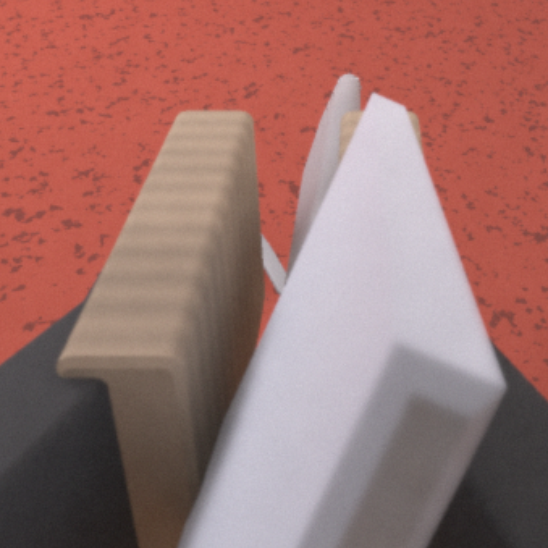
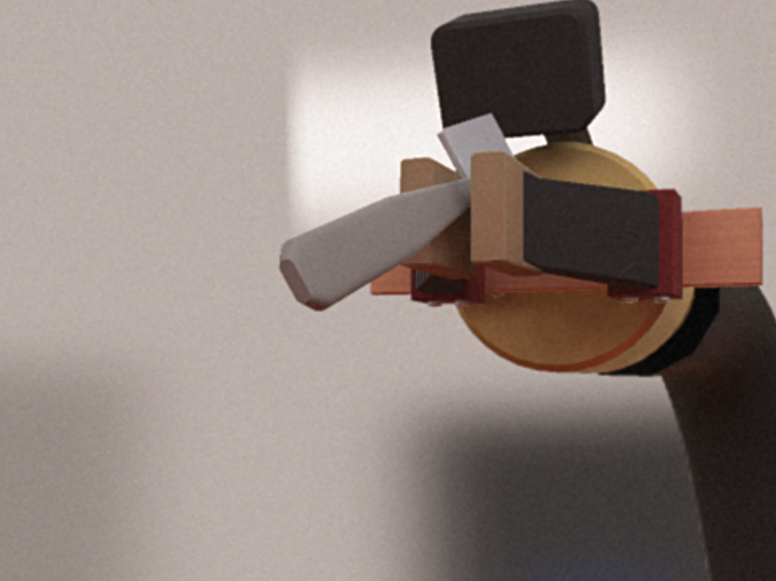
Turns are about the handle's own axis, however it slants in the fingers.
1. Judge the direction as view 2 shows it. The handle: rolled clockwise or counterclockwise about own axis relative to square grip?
counterclockwise
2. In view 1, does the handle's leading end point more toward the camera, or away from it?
away
